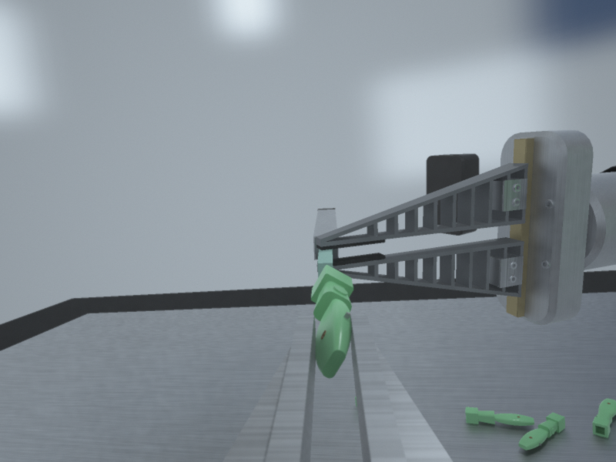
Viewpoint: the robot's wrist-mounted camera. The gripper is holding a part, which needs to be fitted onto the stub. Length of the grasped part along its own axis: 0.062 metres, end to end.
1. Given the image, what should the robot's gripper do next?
Roll the part 31° counterclockwise, as seen from its back end. Shift the part 0.0027 m left. Then push it straight on.

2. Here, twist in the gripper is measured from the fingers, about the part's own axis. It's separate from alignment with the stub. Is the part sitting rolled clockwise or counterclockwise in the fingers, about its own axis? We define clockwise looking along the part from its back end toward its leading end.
clockwise

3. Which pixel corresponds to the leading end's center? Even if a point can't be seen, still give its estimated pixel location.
(331, 283)

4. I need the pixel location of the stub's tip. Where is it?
(325, 270)

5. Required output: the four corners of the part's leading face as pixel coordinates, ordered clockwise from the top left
(326, 263), (352, 278), (337, 303), (311, 289)

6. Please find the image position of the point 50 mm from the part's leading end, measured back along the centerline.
(333, 341)

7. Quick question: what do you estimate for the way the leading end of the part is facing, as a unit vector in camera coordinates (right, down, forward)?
[0.05, -0.19, 0.98]

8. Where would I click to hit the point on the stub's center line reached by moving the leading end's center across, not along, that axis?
(324, 284)

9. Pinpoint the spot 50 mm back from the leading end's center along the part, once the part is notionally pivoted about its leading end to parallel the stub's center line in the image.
(333, 341)

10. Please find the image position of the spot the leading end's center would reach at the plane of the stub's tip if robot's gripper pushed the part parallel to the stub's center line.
(331, 270)

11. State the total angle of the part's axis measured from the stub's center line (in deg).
0°
